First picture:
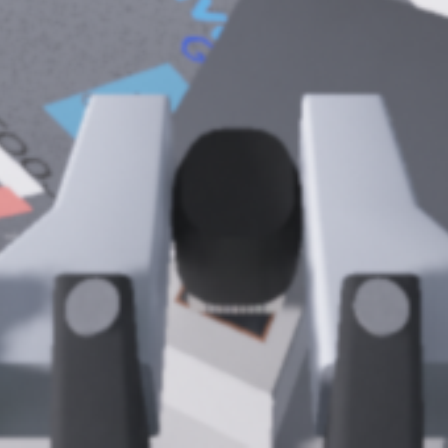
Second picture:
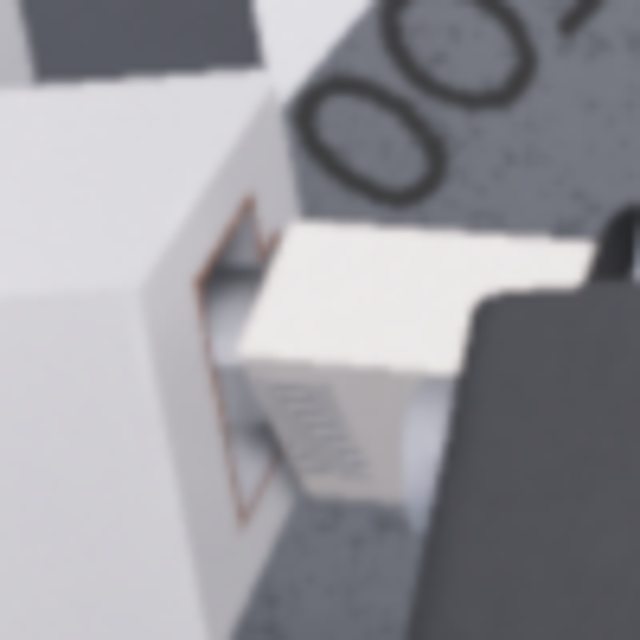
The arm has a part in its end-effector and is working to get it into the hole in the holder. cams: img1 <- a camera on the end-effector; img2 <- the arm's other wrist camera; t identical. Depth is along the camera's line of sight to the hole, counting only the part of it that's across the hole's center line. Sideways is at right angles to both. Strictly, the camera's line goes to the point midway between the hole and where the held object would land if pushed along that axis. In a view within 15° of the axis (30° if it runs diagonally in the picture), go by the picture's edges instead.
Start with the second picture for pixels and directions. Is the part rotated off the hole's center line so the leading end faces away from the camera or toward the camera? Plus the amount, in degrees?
4° away
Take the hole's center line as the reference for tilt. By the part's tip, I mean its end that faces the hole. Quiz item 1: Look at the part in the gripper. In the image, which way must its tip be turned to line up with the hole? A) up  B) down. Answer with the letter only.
B
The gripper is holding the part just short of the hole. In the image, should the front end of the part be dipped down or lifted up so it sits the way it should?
down
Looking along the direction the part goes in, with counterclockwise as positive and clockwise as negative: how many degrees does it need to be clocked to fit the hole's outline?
-24°
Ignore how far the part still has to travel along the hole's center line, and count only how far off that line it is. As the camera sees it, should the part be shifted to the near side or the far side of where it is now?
the near side
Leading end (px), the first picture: (235, 284)
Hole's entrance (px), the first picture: (230, 293)
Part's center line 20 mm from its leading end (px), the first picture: (236, 225)
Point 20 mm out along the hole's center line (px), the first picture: (229, 210)
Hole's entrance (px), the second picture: (246, 356)
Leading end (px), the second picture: (295, 359)
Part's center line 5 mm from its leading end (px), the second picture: (396, 367)
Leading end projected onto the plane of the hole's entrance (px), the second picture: (251, 362)
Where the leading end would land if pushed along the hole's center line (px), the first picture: (235, 292)
